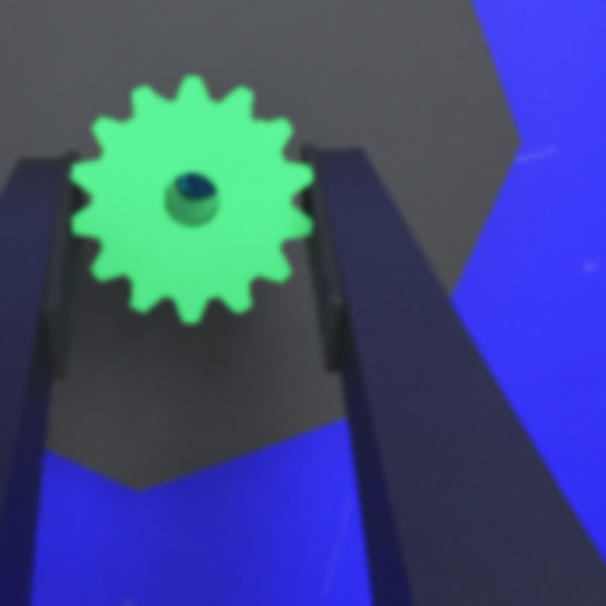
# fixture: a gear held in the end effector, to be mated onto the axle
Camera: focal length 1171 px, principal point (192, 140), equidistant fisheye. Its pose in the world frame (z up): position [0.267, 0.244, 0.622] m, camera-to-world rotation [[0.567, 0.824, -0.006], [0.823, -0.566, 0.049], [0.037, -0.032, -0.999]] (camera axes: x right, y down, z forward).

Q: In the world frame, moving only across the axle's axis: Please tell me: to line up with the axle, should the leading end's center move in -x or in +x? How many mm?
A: 1 mm -x
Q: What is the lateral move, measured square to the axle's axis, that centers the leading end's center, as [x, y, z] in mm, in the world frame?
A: [-0.7, 3.0, 0.0]
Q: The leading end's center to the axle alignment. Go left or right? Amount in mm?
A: 2 mm right
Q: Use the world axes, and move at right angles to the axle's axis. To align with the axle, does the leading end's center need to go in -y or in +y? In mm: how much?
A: 3 mm +y
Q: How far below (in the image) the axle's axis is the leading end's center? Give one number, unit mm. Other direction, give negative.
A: +2
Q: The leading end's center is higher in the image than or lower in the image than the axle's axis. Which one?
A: Lower
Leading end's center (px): (192, 197)
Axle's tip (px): (204, 180)
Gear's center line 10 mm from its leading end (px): (191, 199)
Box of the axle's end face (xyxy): [186, 162, 222, 199]
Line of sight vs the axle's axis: 3°
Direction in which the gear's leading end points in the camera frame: [0.01, 0.02, 1.00]
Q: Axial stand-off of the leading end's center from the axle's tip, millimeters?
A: Can't tell exactly from nearly end-on: about 0 to 17 mm. A look from the side would help.
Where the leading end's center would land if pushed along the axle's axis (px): (190, 196)
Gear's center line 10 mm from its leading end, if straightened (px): (195, 198)
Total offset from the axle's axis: 3 mm
